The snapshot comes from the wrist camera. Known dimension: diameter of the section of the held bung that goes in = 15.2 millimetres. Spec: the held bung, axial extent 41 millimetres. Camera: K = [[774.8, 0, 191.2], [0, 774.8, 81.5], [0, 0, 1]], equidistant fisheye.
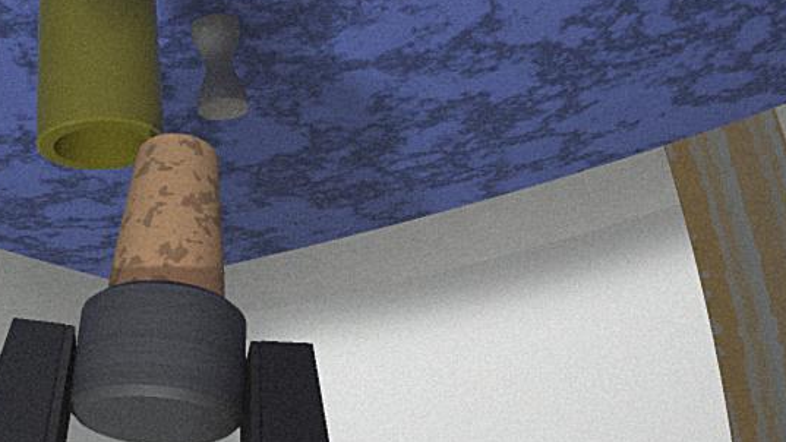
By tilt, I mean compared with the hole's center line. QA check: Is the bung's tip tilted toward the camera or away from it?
The tip is tilted 16° away from the camera.
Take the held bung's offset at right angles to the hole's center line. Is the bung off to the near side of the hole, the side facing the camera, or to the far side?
near
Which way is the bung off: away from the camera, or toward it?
toward
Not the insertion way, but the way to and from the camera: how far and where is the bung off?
14.4 mm too close to the camera
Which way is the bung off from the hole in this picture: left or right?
right
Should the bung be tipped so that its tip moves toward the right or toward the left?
Its tip should move toward the left.
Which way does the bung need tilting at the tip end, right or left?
Left
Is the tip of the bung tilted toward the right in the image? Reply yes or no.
yes
